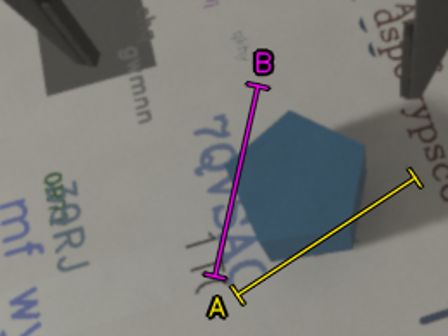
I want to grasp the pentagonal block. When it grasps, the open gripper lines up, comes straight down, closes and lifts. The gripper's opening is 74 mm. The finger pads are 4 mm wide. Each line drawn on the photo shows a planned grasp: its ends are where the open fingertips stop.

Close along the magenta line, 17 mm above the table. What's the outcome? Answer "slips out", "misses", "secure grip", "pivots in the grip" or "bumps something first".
slips out
